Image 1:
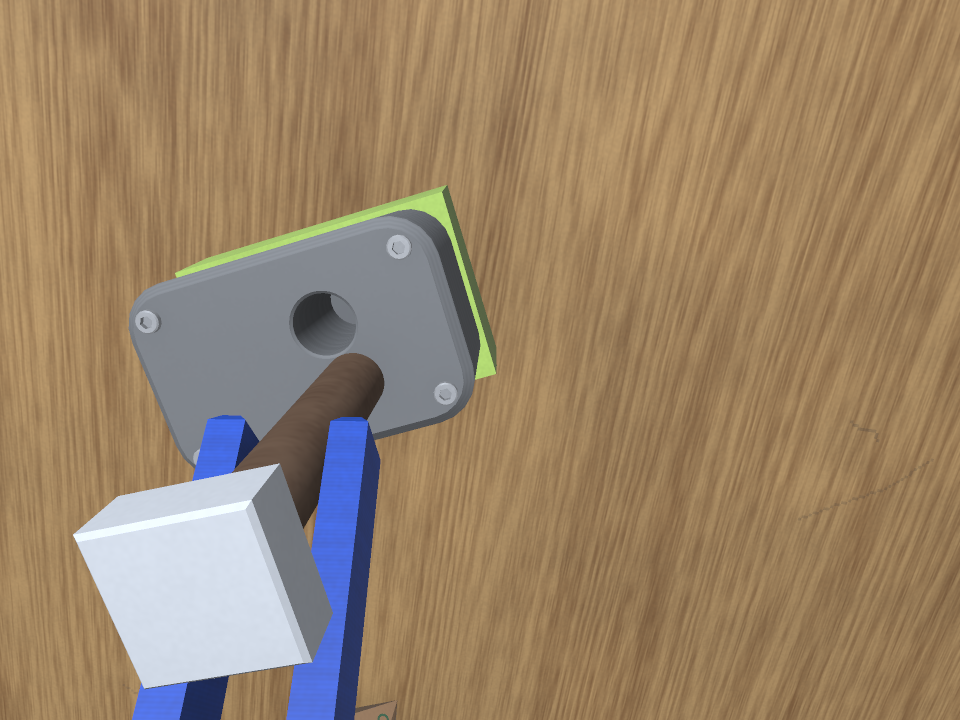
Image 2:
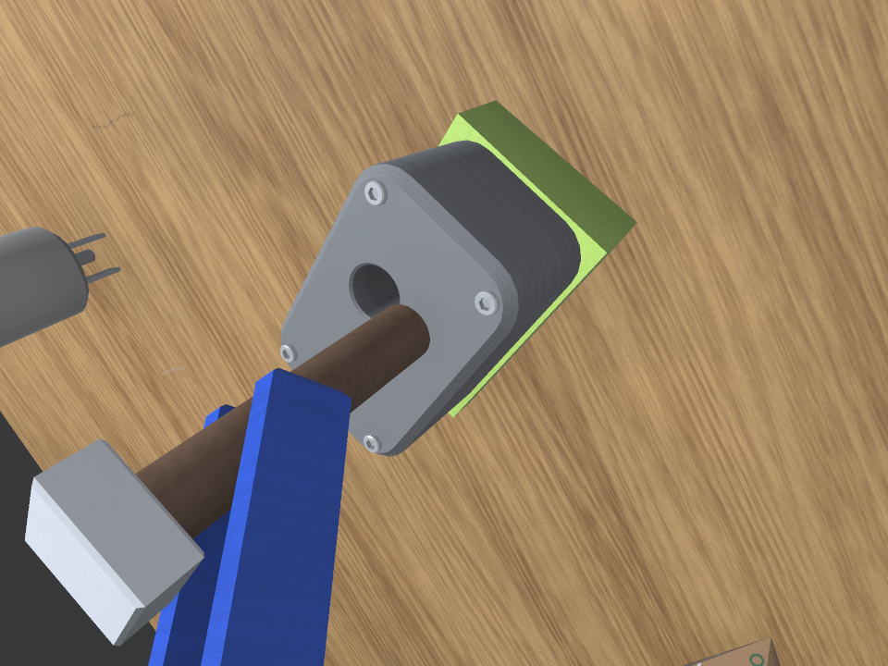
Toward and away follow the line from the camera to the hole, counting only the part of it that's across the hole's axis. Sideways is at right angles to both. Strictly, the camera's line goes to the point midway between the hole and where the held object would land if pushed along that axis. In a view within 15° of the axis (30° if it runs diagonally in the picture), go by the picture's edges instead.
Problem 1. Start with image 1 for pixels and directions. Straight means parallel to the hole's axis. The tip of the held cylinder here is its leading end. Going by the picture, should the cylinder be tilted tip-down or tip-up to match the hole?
tip-down

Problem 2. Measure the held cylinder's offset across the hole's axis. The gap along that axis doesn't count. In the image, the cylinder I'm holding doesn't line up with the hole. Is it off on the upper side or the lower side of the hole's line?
lower

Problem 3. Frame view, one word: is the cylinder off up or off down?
down

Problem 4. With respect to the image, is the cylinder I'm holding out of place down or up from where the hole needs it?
down

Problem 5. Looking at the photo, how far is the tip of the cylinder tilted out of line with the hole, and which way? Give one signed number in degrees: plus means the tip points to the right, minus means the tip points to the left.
2°

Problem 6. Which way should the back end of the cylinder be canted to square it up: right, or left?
It should be canted right.

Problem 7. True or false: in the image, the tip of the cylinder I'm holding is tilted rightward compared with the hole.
True

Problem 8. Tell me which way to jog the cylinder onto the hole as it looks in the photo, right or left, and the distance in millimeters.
Left, 5.8 millimeters

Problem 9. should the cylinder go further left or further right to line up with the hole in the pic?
further left

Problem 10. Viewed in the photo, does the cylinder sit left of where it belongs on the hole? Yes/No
No
